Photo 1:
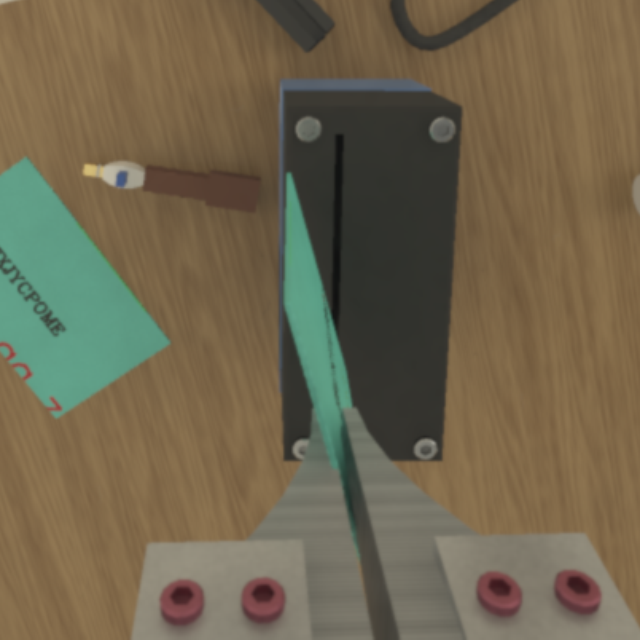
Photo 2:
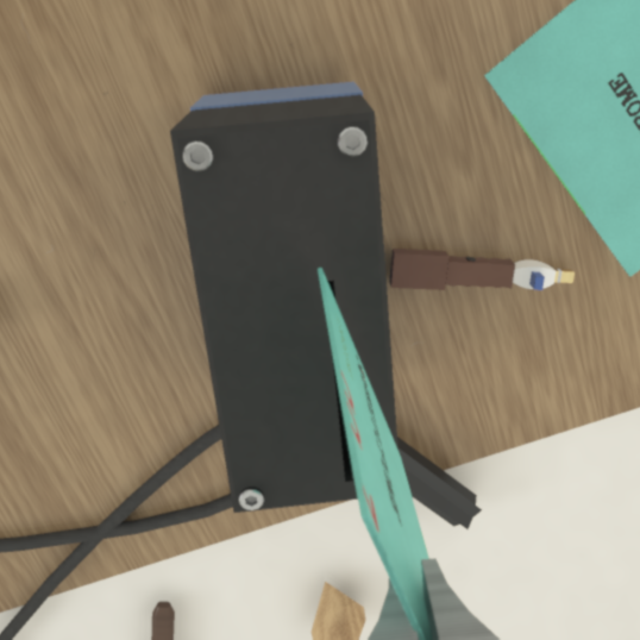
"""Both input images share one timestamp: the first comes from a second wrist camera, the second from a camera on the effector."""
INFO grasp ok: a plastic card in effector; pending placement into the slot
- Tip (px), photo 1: [317, 274]
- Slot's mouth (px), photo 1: [337, 239]
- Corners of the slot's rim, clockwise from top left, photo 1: [335, 134], [343, 134], [338, 338], [330, 338]
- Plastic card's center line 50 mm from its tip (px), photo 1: [327, 365]
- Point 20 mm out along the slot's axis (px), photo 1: [345, 266]
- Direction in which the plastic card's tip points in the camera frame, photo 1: [0.02, -0.18, 0.98]
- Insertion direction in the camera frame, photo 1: [-0.01, -0.20, 0.98]
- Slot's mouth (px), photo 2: [339, 386]
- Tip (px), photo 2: [361, 367]
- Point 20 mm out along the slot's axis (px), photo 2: [344, 428]
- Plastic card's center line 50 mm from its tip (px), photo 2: [393, 499]
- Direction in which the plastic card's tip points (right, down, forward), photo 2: [-0.10, -0.38, 0.92]
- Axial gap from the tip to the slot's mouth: 5.7 mm
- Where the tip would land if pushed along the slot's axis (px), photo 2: [359, 357]
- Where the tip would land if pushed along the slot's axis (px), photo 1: [315, 266]
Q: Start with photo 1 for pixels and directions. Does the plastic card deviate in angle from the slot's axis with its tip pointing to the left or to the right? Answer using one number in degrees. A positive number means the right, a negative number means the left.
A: 1.3
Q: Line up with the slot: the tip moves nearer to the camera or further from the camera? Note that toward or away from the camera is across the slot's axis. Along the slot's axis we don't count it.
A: Nearer
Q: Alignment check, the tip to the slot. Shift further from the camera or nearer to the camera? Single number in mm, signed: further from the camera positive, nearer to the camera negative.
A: -5.7
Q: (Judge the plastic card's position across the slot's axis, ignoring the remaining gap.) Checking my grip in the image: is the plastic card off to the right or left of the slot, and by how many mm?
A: Left, 7.0 mm
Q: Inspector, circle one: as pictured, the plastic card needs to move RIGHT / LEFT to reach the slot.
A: Right
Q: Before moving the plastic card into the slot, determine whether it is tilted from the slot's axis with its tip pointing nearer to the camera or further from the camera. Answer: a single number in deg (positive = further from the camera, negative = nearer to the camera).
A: 1.8
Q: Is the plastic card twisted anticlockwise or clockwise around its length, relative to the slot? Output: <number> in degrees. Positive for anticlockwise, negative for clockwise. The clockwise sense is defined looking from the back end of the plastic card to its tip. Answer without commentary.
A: 15.9
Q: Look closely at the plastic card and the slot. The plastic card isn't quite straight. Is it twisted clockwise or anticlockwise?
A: anticlockwise
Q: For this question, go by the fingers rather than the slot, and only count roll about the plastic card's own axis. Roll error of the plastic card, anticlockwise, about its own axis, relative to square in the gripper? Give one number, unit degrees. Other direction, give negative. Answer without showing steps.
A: 15.8
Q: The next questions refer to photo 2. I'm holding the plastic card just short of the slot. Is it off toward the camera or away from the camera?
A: It's off toward the camera.
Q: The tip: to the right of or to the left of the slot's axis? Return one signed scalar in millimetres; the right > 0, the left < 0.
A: 5.8
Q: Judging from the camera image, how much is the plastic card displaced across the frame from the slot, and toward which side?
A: 5.8 mm toward the right
